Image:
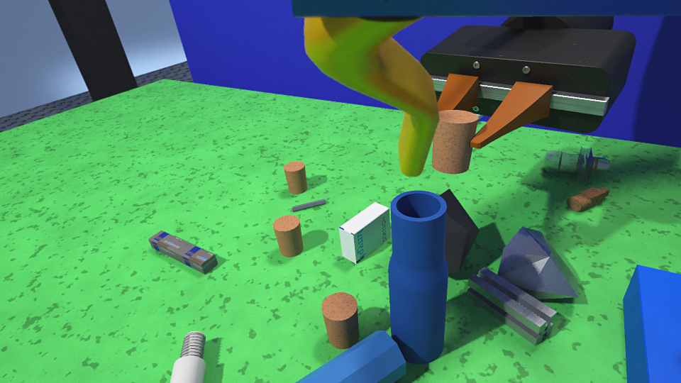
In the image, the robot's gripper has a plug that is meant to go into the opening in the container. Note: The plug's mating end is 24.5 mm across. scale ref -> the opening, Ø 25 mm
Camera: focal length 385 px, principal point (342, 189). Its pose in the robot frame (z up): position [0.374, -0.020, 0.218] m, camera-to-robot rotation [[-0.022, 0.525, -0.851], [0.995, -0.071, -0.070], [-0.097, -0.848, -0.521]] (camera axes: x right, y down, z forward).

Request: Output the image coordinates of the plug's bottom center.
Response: (450, 166)
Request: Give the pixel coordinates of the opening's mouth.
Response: (418, 205)
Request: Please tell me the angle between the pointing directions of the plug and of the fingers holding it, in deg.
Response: 76.4
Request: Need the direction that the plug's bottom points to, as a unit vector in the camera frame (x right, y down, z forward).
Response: [0.03, 0.88, 0.48]
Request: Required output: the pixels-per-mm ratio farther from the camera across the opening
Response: 1.0
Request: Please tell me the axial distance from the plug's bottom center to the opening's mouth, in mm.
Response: 3.0
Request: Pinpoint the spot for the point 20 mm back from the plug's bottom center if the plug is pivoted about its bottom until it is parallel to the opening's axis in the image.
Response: (451, 137)
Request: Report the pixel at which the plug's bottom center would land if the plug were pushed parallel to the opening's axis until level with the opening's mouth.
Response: (449, 170)
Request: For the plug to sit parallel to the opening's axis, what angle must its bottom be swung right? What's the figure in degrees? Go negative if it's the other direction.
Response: 3.0
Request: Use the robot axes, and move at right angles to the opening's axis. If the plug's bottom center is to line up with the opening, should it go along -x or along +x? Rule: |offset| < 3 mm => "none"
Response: +x
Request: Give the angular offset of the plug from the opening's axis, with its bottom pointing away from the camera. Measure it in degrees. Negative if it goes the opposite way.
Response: -3.7
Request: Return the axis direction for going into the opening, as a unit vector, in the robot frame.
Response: [0.00, 0.00, -1.00]
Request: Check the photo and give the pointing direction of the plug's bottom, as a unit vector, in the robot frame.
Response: [0.05, -0.06, -1.00]
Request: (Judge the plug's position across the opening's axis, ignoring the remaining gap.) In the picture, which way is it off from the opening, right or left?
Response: right
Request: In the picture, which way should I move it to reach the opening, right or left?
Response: left
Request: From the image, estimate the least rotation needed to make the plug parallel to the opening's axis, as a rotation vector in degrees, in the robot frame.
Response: [4, 3, 0]
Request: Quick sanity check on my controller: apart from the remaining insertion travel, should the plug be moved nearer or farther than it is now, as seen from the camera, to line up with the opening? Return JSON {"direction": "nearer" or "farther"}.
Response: {"direction": "nearer"}
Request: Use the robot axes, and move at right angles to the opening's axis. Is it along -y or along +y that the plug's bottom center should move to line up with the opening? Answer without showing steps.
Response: -y
